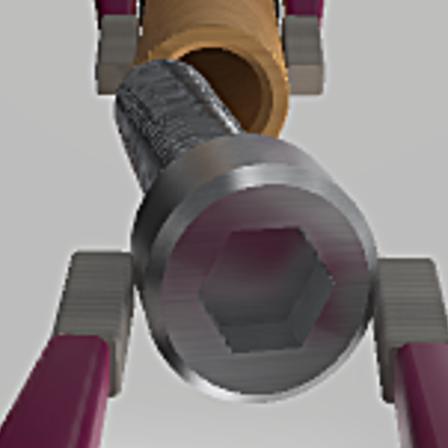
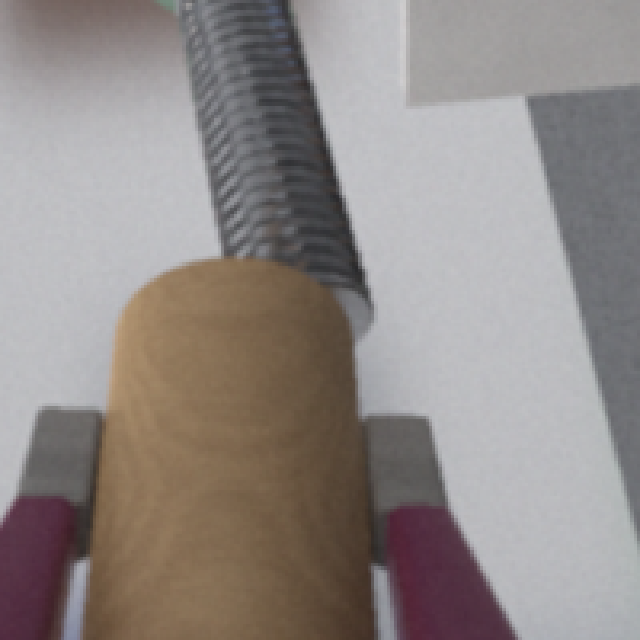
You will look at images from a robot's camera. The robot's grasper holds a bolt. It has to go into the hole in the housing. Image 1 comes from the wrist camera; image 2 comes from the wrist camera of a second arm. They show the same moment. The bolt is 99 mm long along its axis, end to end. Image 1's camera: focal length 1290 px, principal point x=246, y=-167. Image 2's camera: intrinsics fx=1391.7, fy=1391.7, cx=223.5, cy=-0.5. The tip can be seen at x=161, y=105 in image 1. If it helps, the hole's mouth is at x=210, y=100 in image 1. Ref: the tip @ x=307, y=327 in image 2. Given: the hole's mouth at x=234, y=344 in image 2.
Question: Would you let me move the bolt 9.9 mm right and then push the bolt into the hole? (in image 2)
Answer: No. That move goes the wrong way. Tilt the bolt's back end 9.1 deg right and 8.8 deg away from the camera, pivoting on its tip. Shift the bolt 9.9 mm left. Then guide it straight in.
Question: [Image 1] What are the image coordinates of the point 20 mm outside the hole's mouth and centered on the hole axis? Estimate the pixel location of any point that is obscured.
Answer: x=211, y=140
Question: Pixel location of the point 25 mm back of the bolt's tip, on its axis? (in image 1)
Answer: x=180, y=137
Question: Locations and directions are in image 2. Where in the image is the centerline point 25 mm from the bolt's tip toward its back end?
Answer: x=275, y=190
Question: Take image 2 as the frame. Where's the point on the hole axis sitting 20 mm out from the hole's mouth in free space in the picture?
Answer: x=235, y=243
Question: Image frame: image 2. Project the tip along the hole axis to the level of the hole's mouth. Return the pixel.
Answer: x=308, y=344
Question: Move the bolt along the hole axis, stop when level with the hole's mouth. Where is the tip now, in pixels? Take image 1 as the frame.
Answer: x=162, y=99
